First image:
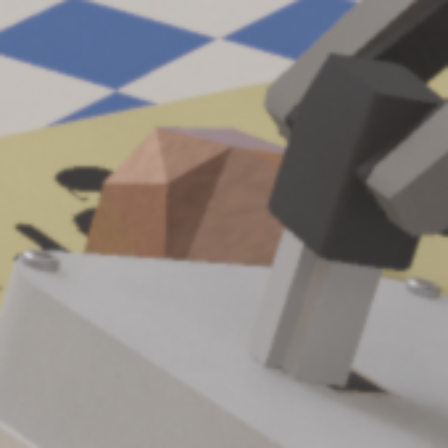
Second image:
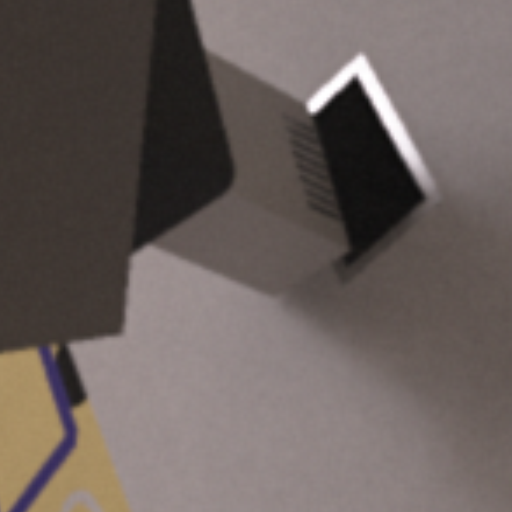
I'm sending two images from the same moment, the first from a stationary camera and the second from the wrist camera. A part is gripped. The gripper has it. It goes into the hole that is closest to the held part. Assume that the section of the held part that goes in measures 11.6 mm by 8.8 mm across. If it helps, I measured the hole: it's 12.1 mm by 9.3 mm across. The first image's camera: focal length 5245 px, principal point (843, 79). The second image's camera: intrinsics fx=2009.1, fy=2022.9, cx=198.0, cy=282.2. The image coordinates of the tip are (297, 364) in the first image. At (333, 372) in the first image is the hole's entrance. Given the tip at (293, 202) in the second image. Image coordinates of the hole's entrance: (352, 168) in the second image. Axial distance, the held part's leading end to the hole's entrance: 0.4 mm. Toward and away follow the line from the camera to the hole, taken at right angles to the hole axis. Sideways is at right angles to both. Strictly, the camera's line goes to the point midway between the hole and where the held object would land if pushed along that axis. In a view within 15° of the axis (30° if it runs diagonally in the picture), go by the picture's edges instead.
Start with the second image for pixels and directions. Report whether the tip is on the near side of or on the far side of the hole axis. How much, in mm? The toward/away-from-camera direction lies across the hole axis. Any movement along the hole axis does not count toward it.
3.0 mm to the far side
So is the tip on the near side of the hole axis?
No
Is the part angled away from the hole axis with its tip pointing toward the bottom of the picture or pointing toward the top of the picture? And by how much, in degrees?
1° up
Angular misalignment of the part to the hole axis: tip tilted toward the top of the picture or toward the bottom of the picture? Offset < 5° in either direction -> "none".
none
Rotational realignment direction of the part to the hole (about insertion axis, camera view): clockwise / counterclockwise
counterclockwise
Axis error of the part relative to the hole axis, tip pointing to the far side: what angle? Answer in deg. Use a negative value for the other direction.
2
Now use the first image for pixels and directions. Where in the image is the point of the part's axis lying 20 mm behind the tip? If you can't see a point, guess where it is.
(350, 200)
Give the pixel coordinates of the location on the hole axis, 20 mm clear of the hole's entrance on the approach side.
(383, 206)
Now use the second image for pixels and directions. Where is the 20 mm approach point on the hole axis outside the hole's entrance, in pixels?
(150, 53)
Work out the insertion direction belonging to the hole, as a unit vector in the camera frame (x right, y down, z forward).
[0.65, 0.30, 0.70]
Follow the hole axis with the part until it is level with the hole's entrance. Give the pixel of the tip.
(296, 203)
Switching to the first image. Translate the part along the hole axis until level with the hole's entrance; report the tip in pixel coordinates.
(296, 367)
